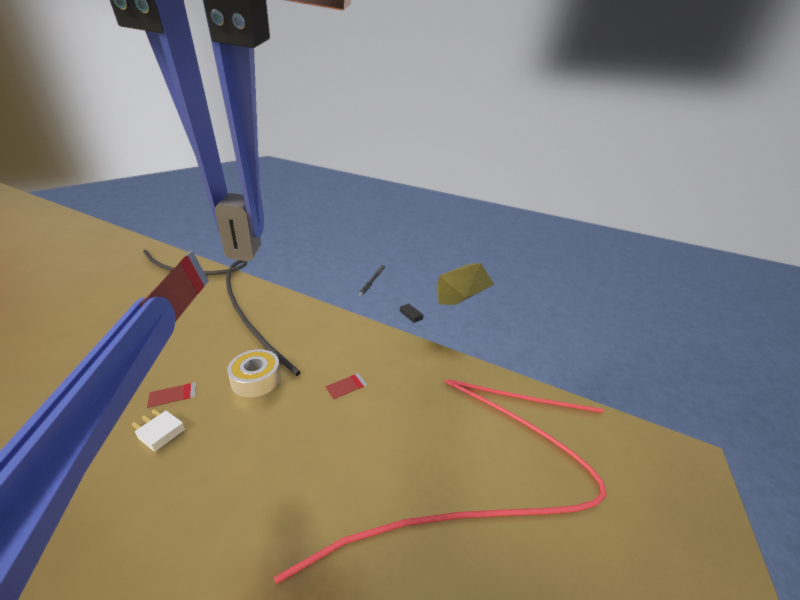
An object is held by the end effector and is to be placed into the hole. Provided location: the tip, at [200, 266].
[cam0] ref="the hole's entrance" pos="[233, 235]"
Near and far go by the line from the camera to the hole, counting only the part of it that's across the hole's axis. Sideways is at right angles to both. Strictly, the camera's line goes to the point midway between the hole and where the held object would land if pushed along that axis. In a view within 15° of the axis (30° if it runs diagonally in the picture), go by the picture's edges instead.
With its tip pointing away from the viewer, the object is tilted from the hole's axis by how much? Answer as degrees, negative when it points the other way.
-7
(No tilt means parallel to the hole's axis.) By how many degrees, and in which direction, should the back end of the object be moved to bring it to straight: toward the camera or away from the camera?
7°, toward the camera
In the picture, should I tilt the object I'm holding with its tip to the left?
Yes
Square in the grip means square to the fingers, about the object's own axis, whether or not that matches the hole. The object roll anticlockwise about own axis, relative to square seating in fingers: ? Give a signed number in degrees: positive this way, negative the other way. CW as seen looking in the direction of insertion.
1
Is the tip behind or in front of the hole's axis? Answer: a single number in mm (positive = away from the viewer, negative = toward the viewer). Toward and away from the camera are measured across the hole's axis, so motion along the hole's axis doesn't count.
-4.8
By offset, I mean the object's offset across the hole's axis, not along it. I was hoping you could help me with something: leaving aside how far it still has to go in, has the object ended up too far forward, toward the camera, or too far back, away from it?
forward
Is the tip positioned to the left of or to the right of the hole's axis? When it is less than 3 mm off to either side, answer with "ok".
Left
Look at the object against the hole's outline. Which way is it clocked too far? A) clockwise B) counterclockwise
B
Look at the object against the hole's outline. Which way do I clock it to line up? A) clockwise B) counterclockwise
A
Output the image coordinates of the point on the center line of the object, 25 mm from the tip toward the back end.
[169, 301]
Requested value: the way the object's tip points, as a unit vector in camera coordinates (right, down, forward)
[0.12, -0.69, 0.72]
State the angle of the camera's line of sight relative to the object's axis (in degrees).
52°
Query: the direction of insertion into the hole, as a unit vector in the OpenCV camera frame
[0.00, -0.65, 0.76]
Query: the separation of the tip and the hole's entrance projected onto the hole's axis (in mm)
41.4 mm
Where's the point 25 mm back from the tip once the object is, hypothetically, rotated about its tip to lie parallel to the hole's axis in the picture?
[174, 298]
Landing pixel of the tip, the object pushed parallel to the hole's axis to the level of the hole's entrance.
[231, 225]
